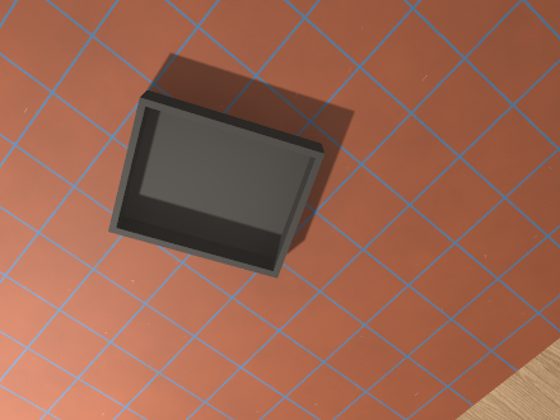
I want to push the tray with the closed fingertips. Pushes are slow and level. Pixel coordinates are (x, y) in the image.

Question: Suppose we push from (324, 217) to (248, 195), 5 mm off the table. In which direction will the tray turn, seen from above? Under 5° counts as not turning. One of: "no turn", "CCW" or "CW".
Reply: no turn
